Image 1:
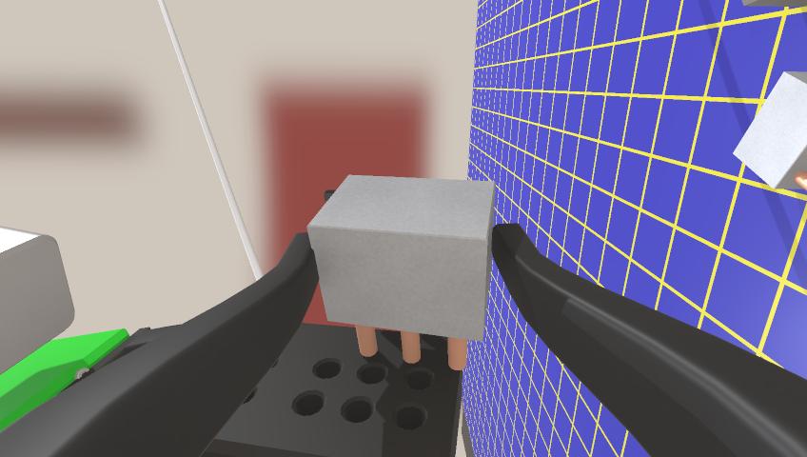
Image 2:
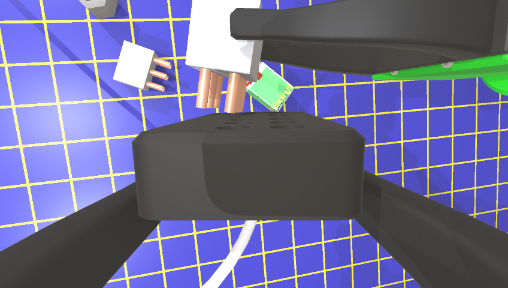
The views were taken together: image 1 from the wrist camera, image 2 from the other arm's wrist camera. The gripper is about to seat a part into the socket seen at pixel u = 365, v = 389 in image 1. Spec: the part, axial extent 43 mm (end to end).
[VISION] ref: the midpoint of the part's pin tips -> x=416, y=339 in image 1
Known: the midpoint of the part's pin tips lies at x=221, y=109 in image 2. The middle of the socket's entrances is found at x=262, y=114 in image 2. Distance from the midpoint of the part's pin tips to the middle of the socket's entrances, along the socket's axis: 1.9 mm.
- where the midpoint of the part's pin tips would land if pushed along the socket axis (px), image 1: x=417, y=344
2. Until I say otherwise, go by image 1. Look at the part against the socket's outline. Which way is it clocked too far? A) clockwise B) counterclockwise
A
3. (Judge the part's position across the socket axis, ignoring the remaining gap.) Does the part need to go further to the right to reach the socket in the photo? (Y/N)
N
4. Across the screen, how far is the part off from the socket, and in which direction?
14.0 mm to the right
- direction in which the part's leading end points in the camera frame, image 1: [0.07, 0.85, 0.53]
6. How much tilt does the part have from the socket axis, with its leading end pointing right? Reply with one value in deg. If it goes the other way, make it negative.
+2.0
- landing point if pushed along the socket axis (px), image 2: x=221, y=113
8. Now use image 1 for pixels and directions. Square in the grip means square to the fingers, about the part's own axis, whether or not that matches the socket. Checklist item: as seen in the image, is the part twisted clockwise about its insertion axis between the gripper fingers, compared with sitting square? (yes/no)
Yes
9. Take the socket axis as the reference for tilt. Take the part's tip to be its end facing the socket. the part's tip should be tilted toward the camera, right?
yes
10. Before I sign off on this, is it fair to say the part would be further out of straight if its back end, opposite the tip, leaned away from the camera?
No
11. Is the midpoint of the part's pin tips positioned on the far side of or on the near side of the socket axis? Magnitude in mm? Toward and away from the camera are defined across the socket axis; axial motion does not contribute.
far side, 15.5 mm
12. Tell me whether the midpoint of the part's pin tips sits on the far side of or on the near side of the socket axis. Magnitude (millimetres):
far side, 15.5 mm
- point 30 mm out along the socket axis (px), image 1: x=354, y=280
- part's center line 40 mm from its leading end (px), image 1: x=407, y=213
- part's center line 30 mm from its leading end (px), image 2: x=230, y=41
